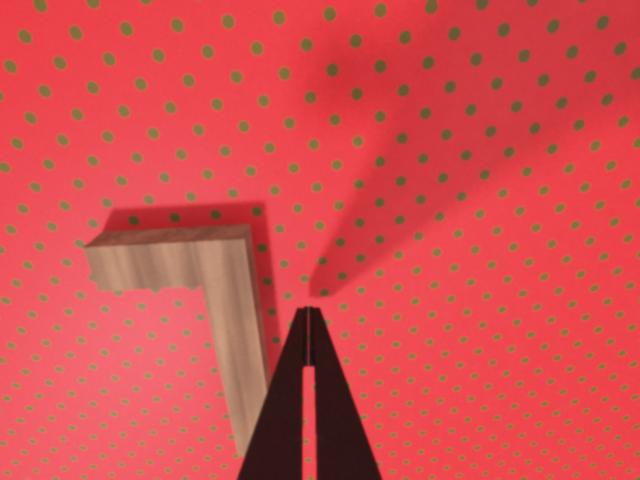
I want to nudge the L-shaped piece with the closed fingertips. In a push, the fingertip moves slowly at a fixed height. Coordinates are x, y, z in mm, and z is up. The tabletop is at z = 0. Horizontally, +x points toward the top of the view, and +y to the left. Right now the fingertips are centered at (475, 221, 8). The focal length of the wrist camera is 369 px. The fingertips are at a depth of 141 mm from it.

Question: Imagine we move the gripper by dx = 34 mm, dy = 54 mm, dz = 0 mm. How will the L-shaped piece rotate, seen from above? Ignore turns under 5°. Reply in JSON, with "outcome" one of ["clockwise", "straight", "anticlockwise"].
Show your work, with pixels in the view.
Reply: The push goes from (308, 314) to (146, 236).
In the view, it goes mostly left.
The center of mass is at (222, 333).
The push's line passes above the center of mass.
Pushing left, above the center of mass, turns it counterclockwise.
Answer: {"outcome": "anticlockwise"}

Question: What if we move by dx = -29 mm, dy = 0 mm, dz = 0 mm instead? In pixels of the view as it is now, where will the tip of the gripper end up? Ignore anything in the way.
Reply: (309, 371)
